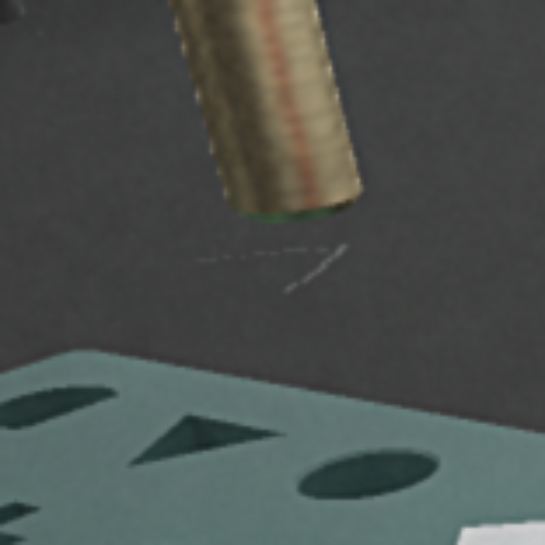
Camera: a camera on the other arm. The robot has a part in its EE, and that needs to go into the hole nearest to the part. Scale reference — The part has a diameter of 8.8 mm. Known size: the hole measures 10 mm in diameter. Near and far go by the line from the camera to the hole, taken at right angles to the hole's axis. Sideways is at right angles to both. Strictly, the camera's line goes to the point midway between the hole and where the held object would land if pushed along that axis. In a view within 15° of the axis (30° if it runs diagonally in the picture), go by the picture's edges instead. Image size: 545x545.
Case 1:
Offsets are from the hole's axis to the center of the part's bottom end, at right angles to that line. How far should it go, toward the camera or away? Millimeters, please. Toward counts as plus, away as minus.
+2 mm

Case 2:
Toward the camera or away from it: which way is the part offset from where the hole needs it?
Away

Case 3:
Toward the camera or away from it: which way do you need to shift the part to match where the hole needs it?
Toward
